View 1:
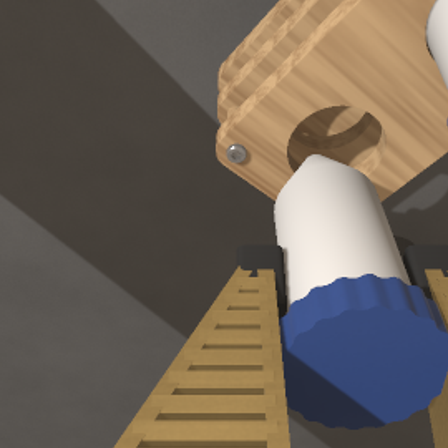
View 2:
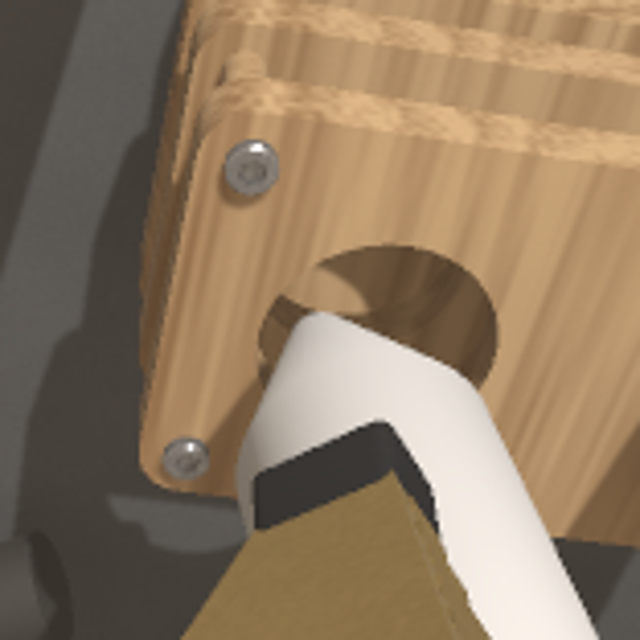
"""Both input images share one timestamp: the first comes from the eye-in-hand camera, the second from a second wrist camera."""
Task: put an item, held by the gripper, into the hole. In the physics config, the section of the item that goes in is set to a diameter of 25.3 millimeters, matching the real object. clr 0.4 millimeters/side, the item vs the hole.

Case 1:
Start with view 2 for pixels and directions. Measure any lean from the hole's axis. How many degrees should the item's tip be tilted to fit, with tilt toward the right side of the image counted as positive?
8°
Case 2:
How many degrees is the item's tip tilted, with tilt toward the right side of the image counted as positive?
-8°
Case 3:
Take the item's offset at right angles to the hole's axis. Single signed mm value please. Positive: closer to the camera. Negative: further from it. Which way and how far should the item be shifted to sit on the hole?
-3.3
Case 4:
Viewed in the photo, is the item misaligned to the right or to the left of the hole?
Left
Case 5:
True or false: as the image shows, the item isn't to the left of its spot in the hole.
False
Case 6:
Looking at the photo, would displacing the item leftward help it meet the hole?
No
